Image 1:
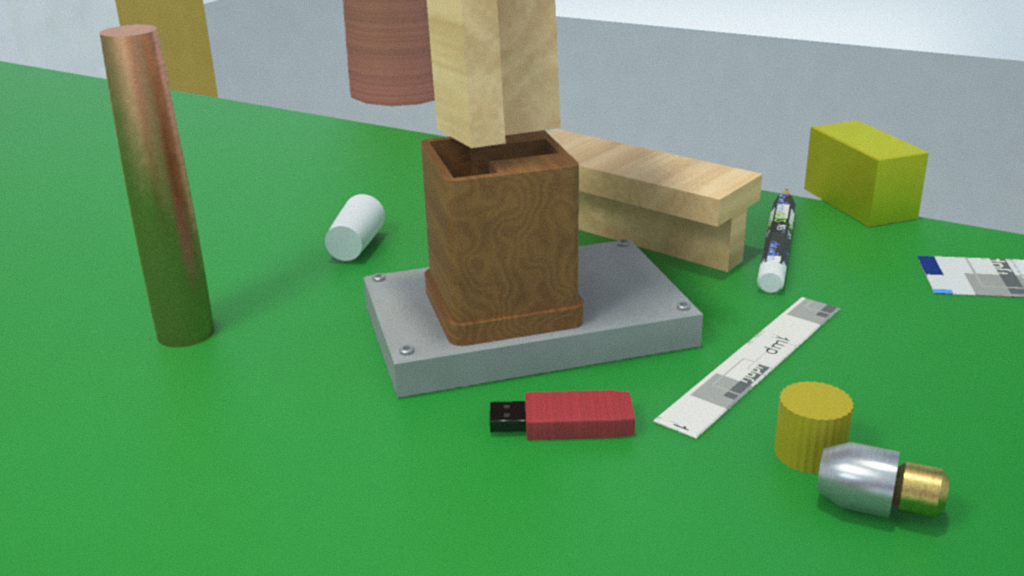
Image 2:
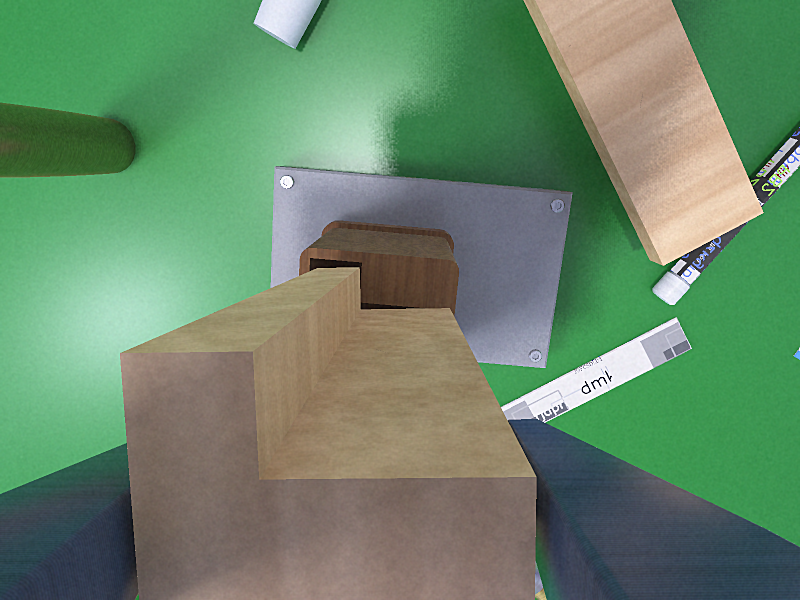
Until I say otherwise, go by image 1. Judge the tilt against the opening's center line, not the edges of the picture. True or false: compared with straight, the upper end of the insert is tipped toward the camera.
False
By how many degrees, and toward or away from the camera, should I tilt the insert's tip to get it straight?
6 degrees, away from the camera.
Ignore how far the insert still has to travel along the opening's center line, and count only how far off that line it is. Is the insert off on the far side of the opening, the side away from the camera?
Yes
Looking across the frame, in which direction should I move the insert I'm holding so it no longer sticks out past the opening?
To the left.
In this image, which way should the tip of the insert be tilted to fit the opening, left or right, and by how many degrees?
Left, 2 degrees
